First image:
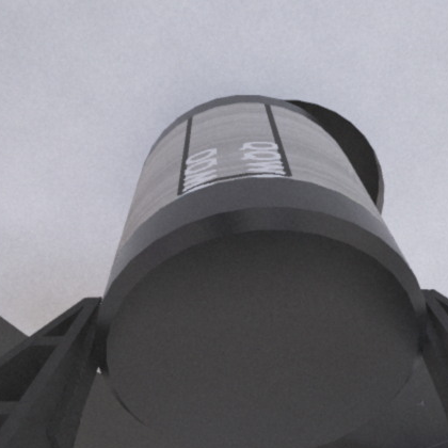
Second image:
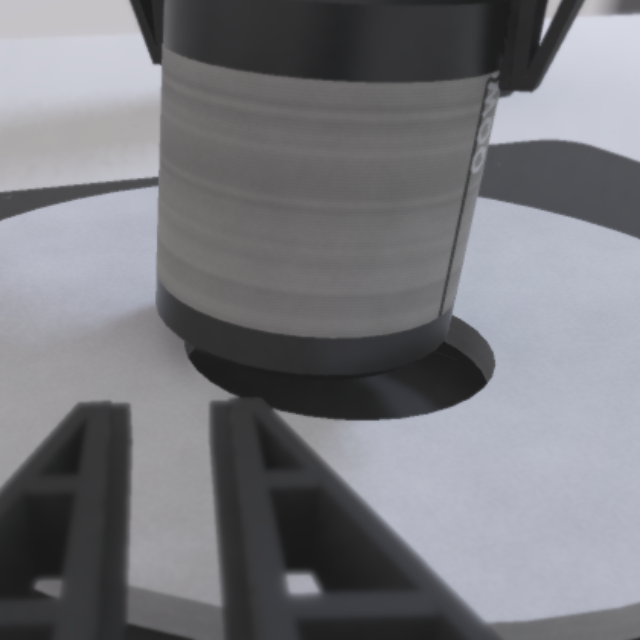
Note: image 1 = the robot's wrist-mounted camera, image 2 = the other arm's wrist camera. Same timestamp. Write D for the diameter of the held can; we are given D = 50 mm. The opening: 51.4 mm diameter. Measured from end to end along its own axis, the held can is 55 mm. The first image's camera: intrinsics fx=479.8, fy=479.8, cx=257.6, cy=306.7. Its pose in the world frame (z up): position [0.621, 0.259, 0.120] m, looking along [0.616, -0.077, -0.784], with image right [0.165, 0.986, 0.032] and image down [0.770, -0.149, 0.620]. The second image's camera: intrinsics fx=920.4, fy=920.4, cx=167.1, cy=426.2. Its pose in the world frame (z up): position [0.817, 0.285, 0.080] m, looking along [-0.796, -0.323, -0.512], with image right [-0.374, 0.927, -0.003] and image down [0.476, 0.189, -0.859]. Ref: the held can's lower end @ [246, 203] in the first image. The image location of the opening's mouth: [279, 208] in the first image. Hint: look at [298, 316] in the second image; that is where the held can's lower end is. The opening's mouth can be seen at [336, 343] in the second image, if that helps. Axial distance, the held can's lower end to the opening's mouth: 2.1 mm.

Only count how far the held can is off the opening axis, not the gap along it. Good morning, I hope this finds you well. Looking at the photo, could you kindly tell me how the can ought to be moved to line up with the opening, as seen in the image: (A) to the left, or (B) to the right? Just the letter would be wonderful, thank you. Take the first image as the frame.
B

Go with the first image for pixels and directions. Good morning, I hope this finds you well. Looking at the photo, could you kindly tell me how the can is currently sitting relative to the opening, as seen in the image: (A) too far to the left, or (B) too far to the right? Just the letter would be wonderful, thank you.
A

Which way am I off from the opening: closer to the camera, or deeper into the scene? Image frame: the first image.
Closer to the camera.

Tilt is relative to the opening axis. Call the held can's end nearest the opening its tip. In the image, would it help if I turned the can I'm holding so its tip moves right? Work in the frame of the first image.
Yes

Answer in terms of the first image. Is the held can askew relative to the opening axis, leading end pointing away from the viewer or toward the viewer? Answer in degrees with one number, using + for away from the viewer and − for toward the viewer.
0
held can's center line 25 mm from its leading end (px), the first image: [252, 259]
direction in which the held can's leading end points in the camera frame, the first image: [-0.07, -0.62, 0.79]
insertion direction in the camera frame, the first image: [-0.03, -0.62, 0.78]
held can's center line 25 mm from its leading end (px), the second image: [315, 173]
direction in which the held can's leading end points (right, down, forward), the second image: [-0.03, 0.85, 0.53]
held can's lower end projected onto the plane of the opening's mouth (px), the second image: [298, 327]
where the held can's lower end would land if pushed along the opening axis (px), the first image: [246, 199]

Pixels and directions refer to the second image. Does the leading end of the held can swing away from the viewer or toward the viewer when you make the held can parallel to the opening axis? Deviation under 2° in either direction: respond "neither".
neither

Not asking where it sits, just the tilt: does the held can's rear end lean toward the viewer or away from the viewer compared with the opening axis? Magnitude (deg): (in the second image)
1° toward

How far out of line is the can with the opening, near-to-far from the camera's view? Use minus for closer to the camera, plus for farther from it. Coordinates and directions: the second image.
+5.5 mm

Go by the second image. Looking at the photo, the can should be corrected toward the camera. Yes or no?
Yes
